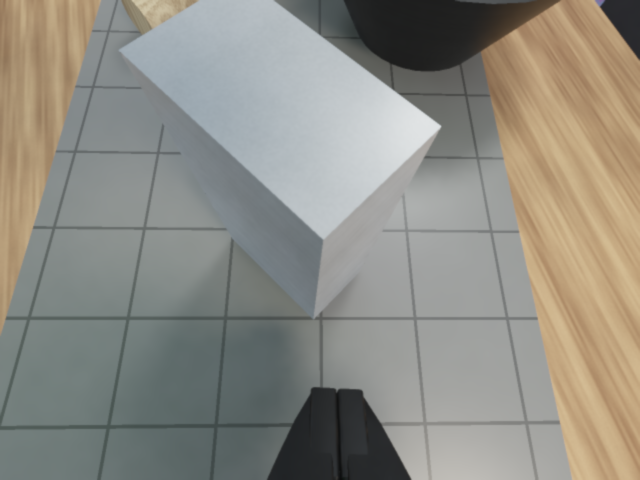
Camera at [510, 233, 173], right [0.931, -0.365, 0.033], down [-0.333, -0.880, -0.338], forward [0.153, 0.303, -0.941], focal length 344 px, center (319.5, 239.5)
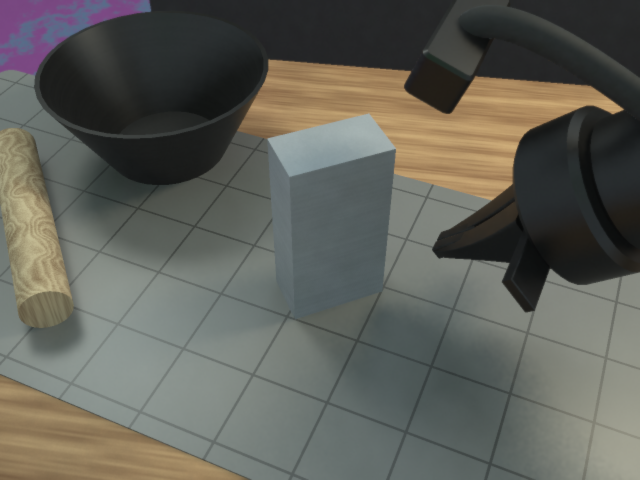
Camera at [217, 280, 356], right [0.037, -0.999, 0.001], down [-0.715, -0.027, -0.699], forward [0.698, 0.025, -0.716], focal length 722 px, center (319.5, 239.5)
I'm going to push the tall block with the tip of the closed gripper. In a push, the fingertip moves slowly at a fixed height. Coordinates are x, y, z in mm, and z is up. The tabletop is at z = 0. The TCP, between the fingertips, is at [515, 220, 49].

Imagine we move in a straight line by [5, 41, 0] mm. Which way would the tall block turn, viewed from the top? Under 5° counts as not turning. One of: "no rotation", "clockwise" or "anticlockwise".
no rotation

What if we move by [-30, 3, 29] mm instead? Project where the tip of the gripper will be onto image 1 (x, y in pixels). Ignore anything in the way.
[227, 445]

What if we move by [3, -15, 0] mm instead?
[362, 440]
